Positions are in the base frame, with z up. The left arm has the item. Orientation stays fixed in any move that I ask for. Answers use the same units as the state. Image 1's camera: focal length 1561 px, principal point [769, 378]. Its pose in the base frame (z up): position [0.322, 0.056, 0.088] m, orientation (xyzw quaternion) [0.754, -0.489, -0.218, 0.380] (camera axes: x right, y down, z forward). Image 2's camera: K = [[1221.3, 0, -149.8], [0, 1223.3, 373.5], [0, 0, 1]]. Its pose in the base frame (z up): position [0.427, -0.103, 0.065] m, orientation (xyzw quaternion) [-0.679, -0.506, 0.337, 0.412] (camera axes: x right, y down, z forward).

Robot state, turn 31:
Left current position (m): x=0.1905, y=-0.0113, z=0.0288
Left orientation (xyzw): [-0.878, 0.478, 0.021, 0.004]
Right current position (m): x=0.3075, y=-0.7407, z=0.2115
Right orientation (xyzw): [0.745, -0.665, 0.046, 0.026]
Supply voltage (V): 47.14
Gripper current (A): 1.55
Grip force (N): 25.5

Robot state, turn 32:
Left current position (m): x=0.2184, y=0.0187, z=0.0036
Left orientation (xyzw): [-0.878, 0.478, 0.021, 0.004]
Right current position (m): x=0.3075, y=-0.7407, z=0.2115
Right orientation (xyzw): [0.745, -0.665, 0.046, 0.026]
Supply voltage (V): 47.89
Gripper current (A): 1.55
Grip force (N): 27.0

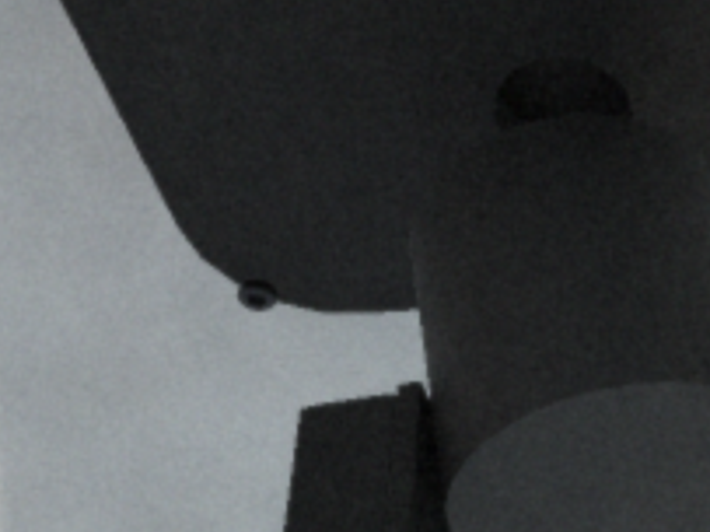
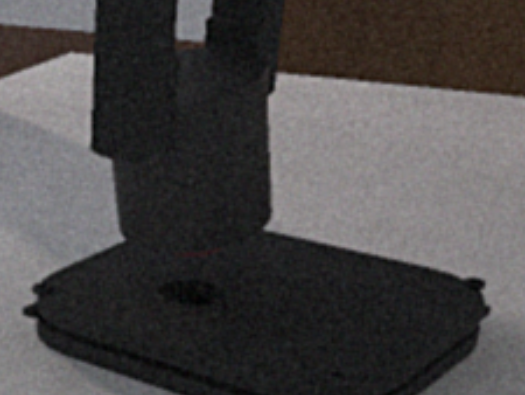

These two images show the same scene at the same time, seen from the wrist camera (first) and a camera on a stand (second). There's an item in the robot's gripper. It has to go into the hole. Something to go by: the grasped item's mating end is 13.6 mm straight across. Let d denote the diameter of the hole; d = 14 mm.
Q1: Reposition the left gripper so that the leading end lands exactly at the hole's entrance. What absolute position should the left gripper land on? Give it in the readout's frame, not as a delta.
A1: x=0.2185, y=0.0187, z=-0.0069
